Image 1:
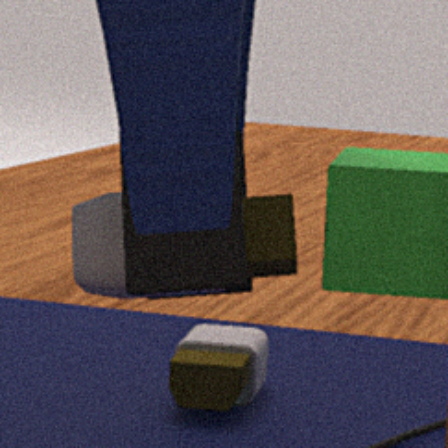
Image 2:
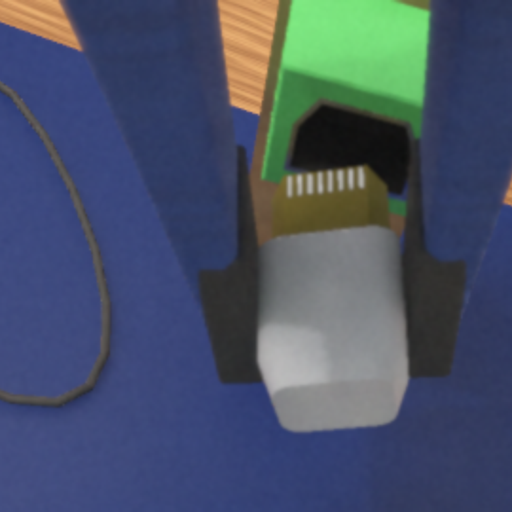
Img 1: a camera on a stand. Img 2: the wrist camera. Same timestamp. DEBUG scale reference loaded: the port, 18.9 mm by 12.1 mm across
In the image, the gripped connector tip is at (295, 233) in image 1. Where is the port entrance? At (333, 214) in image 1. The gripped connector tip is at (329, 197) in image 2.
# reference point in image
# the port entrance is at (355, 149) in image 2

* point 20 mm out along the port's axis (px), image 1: (216, 206)
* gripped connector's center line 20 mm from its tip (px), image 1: (178, 242)
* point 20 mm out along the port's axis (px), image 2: (343, 244)
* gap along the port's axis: 6.6 mm
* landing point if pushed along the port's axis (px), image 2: (333, 167)
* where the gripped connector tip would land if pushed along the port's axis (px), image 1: (333, 236)

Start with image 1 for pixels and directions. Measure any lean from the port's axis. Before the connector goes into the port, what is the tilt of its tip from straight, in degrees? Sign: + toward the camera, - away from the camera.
-7°

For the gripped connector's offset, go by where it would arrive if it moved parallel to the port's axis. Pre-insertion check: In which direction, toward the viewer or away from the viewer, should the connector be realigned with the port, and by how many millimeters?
Toward the viewer, 3.2 mm

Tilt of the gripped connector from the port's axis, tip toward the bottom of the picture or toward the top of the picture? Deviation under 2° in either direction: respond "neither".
up

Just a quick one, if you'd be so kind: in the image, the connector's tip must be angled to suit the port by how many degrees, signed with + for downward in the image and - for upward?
+8°

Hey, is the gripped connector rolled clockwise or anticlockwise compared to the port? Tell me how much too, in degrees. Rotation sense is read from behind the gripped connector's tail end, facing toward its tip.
anticlockwise, 19°

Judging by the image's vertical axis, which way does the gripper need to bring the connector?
Up

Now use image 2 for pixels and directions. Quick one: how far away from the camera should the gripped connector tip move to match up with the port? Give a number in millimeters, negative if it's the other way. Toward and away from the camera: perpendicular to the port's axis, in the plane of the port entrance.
-3.8

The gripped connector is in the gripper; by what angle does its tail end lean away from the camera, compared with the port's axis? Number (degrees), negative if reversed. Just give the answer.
8

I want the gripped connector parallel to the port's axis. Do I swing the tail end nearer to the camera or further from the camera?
nearer
